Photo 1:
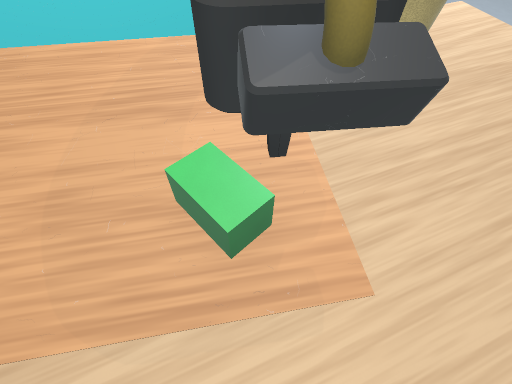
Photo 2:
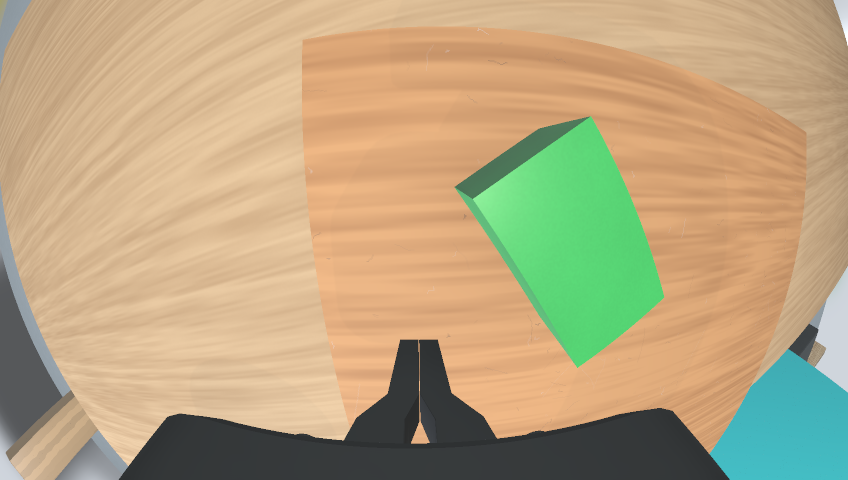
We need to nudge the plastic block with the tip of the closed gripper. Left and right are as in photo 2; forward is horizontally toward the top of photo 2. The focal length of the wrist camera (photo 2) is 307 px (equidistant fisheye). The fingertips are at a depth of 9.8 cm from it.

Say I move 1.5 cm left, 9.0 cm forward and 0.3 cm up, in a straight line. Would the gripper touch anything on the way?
No.

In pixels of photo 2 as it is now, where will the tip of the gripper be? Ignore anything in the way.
(361, 60)

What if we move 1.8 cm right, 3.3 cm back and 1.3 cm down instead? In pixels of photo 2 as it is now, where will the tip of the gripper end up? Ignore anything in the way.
(460, 395)

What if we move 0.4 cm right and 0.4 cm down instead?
(429, 346)
